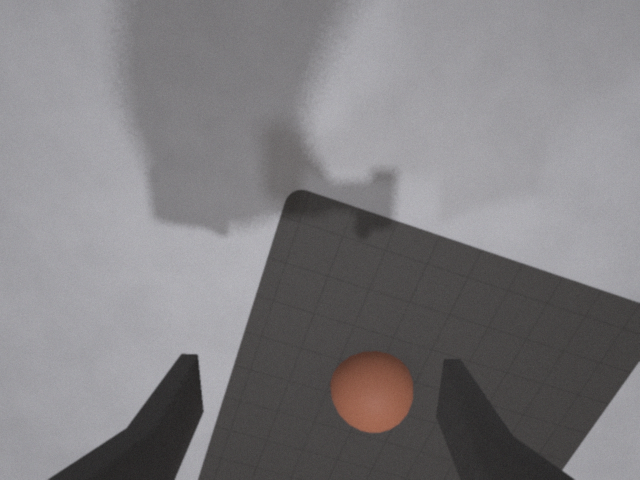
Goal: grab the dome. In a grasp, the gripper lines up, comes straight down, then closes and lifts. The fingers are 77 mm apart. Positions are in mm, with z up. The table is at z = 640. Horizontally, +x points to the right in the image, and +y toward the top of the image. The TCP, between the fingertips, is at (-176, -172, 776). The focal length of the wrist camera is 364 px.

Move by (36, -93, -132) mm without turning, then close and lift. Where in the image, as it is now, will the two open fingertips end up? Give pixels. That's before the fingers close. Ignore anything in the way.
(318, 369) and (421, 371)

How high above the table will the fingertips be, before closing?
5 mm

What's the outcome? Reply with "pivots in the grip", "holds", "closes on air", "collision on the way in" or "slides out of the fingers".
holds

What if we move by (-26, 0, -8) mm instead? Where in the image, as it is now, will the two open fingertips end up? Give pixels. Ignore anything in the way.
(134, 368) and (357, 372)

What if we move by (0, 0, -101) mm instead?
(256, 268) and (387, 270)
